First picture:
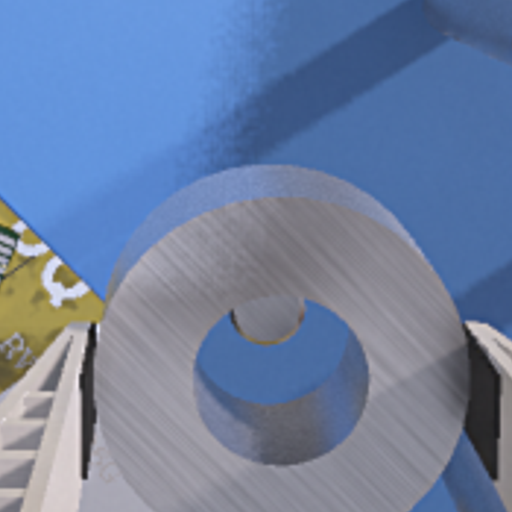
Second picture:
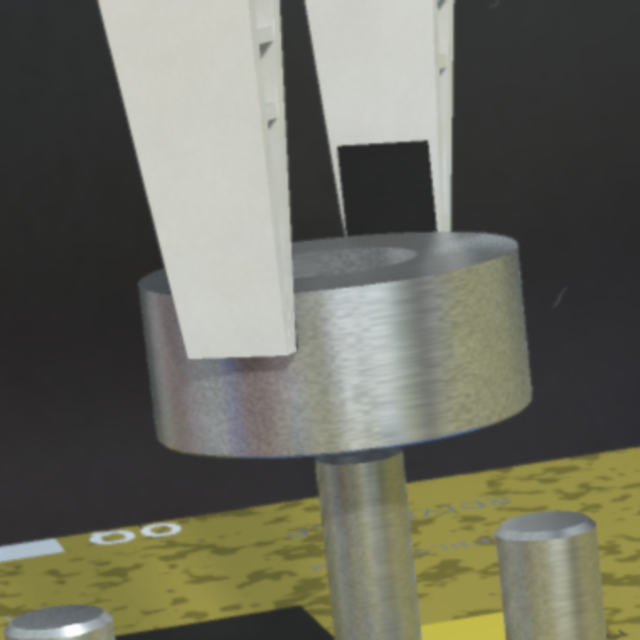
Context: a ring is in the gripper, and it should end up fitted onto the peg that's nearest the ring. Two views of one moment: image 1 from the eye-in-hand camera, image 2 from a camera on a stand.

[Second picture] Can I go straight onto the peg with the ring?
Yes. It's lined up and straight, so push it straight on.
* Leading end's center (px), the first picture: [269, 328]
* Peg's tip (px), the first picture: [267, 310]
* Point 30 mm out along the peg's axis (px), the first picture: [285, 394]
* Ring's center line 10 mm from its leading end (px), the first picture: [274, 354]
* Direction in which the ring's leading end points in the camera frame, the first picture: [0.03, -0.14, 0.99]
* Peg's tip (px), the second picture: [357, 448]
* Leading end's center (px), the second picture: [344, 416]
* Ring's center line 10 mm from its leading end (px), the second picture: [336, 335]
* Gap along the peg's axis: 4.0 mm
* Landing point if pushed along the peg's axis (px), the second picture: [348, 448]
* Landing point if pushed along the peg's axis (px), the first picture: [267, 318]
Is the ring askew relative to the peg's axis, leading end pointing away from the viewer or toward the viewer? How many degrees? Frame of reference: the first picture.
0°
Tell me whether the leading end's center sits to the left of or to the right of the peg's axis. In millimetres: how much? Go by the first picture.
0.3 mm left
